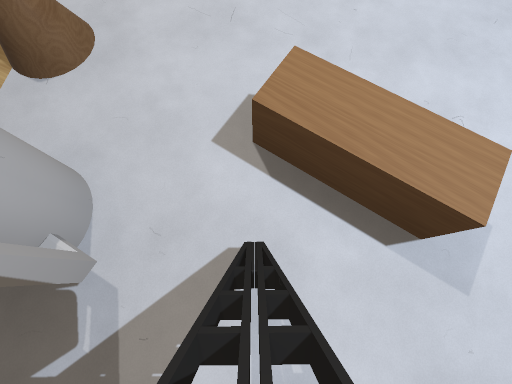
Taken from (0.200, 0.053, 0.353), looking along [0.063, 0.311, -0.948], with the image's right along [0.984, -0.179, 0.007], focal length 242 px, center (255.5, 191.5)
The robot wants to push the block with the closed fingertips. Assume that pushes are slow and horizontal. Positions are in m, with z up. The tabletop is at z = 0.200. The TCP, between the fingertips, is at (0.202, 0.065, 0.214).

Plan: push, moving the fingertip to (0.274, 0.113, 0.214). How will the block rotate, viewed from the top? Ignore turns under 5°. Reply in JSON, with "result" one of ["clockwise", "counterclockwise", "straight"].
{"result": "straight"}

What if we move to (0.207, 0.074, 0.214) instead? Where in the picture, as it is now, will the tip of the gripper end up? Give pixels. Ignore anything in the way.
(260, 232)

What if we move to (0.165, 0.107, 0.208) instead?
(183, 194)

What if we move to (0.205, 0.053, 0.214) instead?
(263, 269)

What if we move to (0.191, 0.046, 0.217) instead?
(240, 288)
